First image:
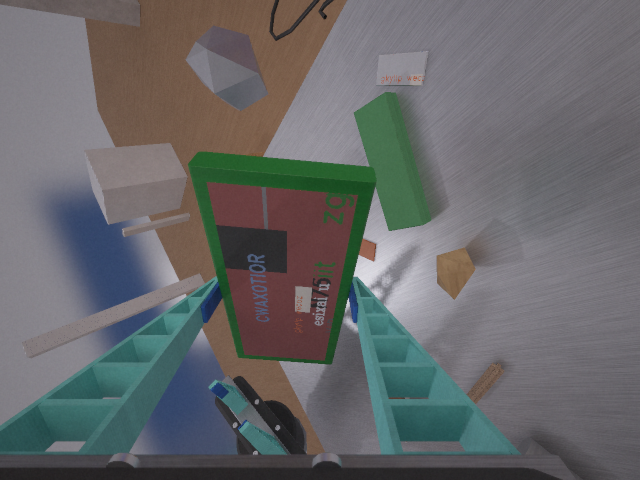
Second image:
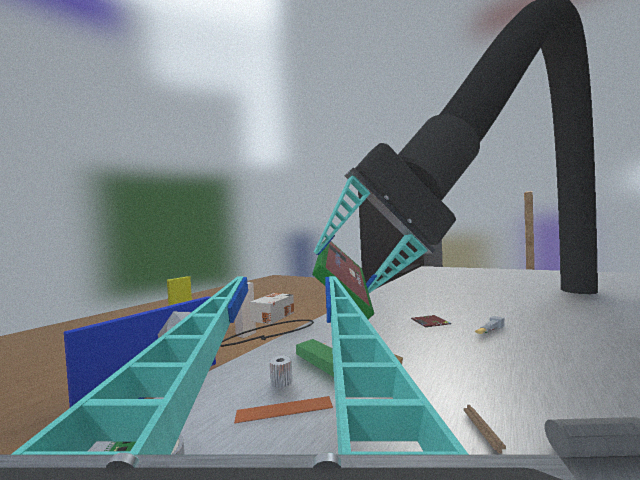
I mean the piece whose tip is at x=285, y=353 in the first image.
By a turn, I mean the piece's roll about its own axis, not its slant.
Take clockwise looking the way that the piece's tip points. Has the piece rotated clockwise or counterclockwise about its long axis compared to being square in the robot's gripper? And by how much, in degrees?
clockwise, 2°
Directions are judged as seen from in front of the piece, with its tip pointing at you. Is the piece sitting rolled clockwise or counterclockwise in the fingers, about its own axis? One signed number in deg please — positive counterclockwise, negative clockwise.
2
